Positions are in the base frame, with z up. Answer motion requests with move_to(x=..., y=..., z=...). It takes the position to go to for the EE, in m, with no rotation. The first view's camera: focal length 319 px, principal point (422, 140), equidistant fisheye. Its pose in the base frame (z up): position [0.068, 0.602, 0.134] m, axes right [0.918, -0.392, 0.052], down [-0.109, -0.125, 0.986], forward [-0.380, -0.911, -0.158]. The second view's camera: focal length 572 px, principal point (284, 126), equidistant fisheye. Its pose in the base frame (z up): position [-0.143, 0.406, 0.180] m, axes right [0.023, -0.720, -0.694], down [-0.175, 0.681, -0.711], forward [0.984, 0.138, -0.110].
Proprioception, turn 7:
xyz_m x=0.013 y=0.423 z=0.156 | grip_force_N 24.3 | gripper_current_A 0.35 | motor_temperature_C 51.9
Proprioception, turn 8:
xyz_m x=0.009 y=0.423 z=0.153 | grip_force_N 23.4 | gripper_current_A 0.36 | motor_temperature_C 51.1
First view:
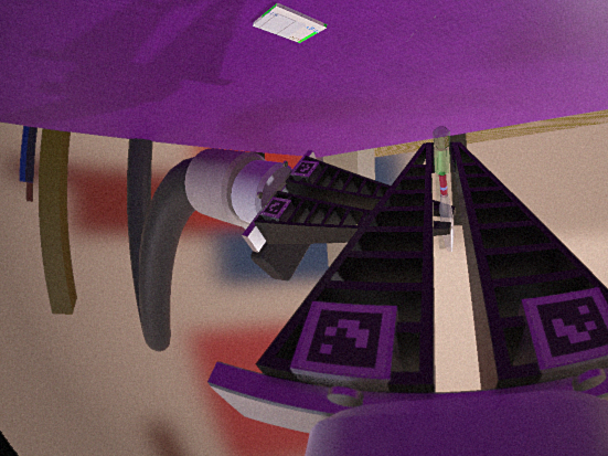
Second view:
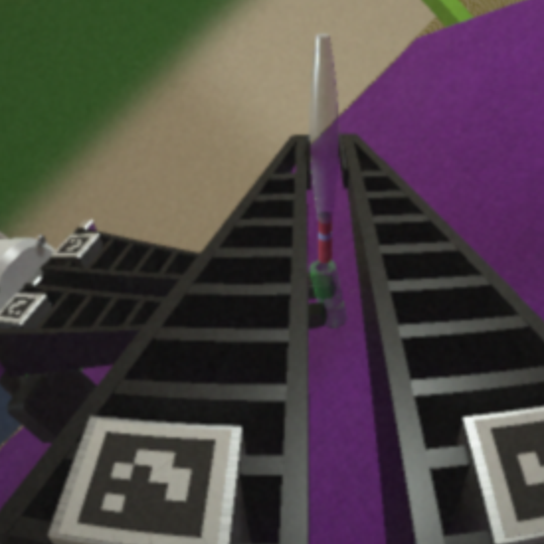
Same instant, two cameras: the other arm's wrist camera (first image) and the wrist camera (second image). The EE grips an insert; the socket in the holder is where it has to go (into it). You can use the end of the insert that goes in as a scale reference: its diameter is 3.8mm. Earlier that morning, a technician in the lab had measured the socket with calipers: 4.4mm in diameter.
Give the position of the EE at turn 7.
x=0.013 y=0.423 z=0.156

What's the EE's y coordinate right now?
0.423 m

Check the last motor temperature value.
51.1 C

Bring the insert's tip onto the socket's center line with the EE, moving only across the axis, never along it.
move_to(x=0.009, y=0.424, z=0.154)
